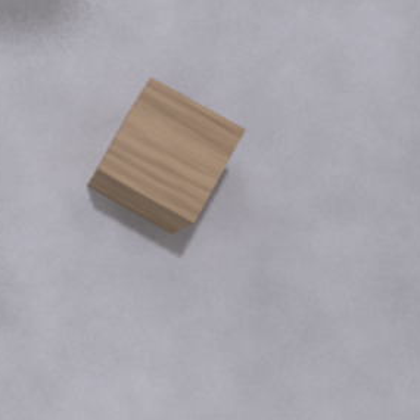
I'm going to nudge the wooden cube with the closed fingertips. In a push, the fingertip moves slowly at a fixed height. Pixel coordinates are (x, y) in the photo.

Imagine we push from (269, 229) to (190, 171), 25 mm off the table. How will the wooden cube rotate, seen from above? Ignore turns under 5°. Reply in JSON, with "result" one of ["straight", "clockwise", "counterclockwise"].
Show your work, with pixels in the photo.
In the photo, it goes mostly left.
The center of mass is at (162, 159). Projected to the push's height, it's at (166, 154).
The push's line passes through the center of mass.
Pushing left, through the center of mass, slides it with almost no turn.
Answer: {"result": "straight"}
